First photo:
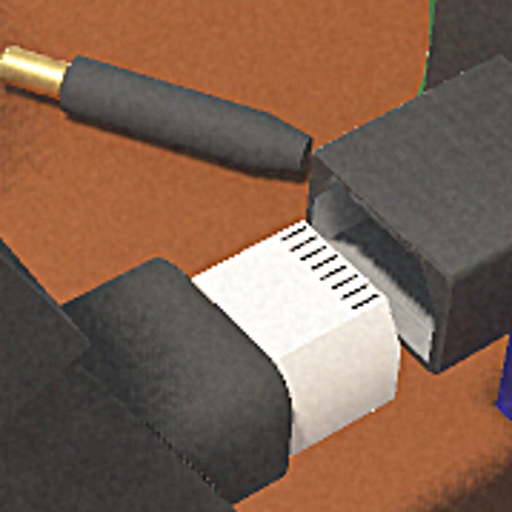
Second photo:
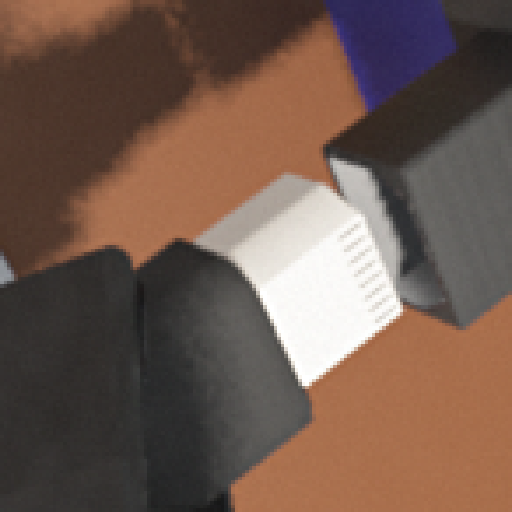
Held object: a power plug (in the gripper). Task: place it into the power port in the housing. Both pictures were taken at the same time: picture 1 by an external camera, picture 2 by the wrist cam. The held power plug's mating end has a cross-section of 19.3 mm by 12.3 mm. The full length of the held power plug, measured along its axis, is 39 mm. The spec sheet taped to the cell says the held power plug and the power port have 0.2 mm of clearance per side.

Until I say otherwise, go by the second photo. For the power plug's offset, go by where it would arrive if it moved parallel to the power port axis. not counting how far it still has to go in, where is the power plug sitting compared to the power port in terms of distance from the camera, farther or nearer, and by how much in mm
farther, 3 mm
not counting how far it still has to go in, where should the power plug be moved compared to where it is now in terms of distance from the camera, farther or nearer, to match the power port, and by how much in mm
nearer, 3 mm
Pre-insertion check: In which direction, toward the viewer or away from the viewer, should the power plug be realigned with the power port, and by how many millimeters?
Toward the viewer, 3 mm
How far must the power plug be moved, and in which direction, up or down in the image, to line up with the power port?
2 mm down
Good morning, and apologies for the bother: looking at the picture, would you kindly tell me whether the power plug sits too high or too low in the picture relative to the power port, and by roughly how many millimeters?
Too high, by 2 mm
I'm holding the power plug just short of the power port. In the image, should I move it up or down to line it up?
down
